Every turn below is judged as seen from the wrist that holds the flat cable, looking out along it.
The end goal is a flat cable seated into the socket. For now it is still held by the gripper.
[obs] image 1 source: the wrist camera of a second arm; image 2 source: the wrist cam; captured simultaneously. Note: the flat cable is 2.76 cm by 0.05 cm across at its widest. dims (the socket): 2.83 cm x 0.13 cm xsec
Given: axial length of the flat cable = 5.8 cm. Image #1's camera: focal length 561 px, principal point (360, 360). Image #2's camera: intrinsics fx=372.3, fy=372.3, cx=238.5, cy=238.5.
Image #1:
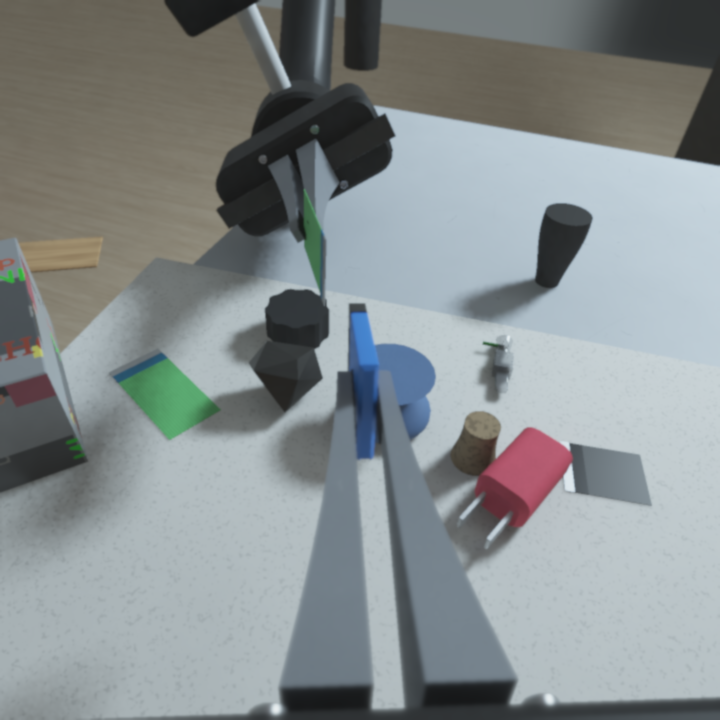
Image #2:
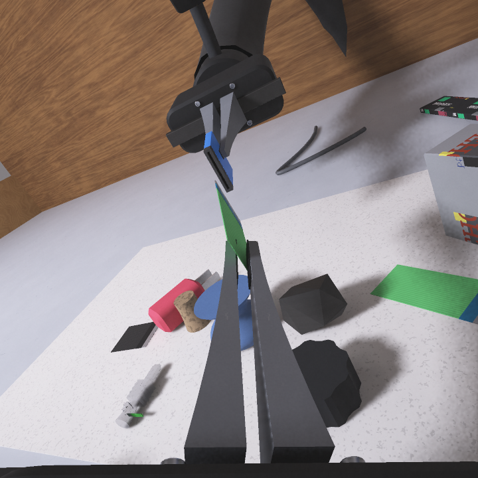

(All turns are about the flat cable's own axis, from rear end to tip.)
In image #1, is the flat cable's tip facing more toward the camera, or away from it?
toward

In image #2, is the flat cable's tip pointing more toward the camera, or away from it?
away

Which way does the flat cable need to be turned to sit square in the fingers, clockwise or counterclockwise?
clockwise

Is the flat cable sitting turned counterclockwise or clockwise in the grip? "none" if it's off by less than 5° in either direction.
counterclockwise
